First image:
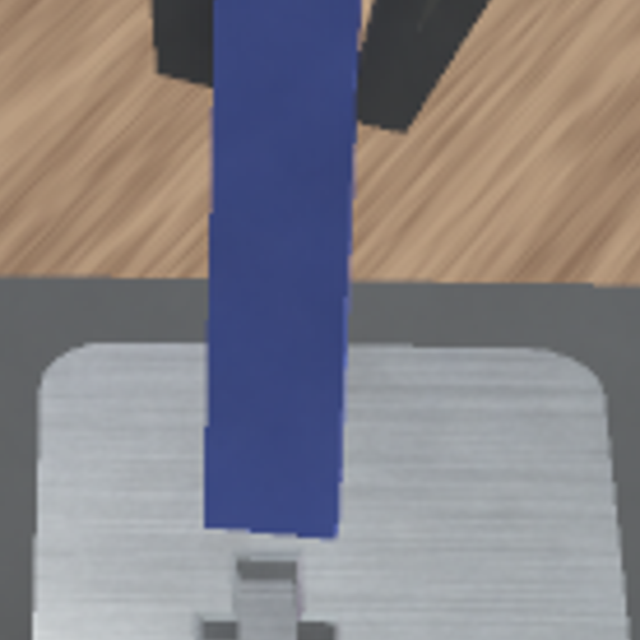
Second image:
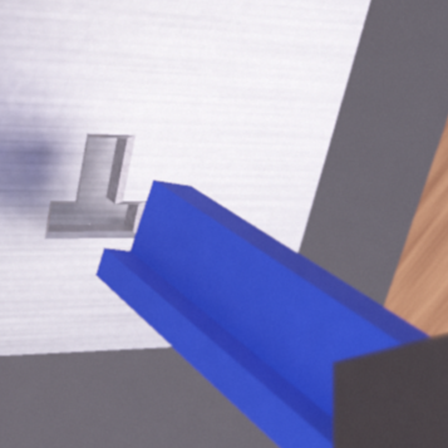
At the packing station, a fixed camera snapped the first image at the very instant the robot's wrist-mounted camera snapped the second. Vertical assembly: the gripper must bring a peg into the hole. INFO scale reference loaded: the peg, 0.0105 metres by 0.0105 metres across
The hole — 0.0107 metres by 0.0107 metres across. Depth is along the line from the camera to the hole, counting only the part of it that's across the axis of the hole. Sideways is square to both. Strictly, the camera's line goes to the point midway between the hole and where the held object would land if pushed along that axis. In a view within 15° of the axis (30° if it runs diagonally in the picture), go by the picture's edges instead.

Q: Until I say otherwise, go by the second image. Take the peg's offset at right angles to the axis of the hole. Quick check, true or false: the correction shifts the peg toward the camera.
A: True
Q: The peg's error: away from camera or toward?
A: Away from the camera.
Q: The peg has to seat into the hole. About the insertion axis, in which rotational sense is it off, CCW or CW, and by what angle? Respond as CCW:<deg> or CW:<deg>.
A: CW:7
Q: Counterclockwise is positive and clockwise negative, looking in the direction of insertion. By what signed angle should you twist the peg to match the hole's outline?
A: +7°
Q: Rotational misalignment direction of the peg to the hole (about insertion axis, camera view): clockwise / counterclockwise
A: clockwise
